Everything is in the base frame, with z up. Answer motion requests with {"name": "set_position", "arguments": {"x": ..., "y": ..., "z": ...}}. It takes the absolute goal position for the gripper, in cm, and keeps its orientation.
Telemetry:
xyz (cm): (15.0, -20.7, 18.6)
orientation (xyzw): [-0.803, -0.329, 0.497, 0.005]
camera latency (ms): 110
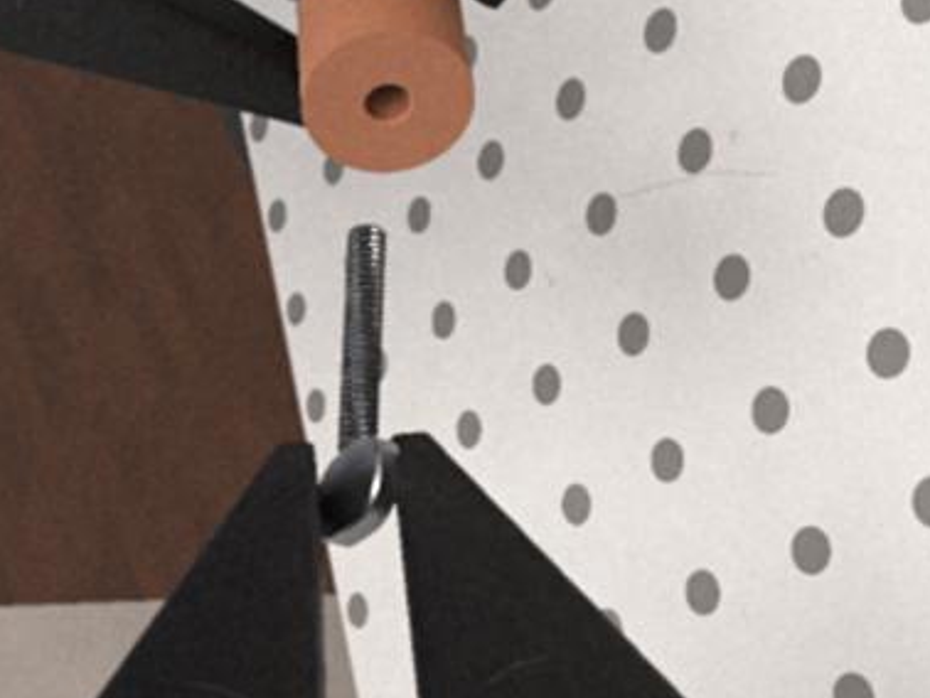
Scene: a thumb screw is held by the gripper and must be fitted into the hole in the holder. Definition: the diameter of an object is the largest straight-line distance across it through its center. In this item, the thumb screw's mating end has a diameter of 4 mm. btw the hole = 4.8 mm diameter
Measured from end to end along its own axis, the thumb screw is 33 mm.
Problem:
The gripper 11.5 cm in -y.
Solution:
{"name": "set_position", "arguments": {"x": 15.0, "y": -32.2, "z": 18.6}}
